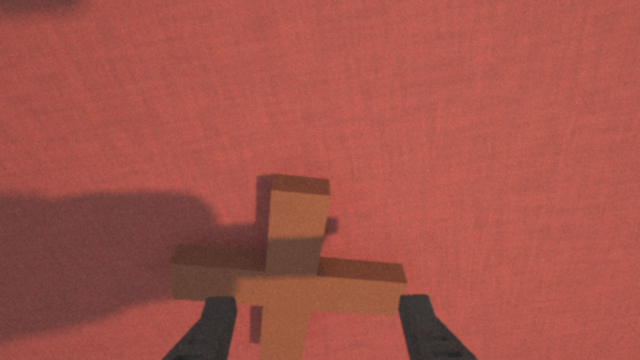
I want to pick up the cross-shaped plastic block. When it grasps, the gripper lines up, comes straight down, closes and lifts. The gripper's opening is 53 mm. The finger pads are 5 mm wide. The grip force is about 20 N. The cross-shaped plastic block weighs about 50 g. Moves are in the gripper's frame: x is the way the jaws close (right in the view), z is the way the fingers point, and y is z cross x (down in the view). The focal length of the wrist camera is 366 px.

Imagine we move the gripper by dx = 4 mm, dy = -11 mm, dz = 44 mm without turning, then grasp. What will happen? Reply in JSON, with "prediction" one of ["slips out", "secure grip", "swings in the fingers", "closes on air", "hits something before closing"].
{"prediction": "secure grip"}
